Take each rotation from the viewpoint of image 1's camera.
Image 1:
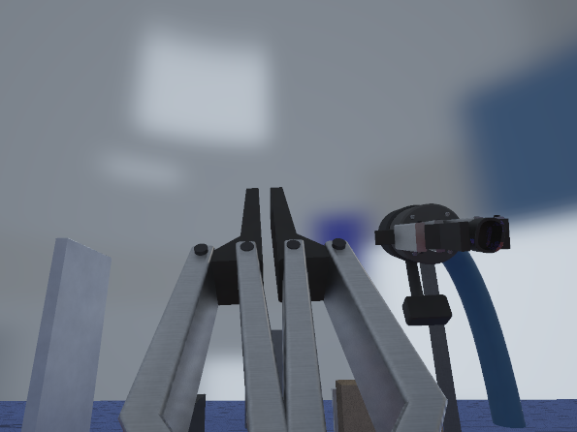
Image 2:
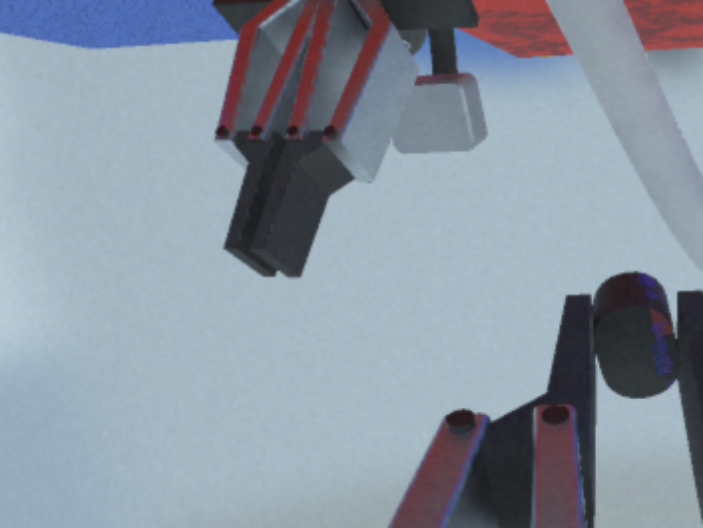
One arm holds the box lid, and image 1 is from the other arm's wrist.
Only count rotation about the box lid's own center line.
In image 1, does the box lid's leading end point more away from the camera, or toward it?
Toward

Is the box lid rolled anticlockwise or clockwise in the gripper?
Clockwise
